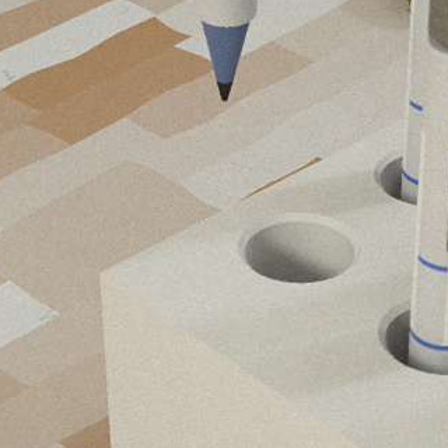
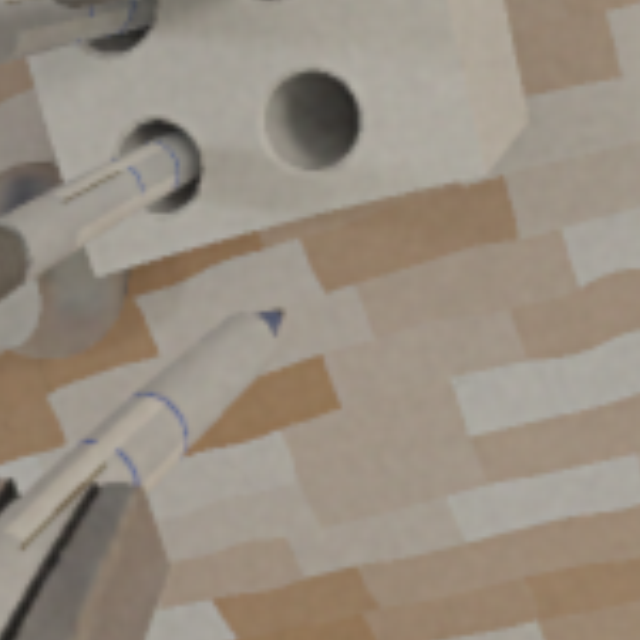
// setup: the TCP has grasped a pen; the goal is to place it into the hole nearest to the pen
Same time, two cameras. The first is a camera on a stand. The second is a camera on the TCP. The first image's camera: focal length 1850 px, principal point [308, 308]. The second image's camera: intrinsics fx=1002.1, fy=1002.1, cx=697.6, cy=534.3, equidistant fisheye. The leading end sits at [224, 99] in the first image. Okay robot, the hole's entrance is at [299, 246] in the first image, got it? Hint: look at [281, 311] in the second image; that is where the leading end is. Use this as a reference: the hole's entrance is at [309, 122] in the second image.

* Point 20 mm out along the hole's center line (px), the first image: [301, 116]
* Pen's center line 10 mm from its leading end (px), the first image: [225, 38]
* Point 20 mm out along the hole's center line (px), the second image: [257, 150]
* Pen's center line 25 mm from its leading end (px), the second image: [214, 371]
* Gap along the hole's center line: 8.6 mm
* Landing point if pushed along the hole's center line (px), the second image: [300, 291]
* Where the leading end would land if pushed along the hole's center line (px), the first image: [225, 152]
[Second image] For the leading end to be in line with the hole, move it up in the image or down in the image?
Up
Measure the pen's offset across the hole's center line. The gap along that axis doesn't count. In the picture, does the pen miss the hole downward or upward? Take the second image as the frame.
It misses downward in the picture.
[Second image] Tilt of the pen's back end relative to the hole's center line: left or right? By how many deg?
1° right
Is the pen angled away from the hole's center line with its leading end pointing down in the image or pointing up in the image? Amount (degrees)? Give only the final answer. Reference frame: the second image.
4° down
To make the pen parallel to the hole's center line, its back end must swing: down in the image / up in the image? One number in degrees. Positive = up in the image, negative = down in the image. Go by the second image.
-4
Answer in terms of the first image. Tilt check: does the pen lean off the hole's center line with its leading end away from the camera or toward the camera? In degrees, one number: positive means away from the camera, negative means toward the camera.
4
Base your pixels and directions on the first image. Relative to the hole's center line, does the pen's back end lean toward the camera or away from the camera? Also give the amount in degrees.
4° toward
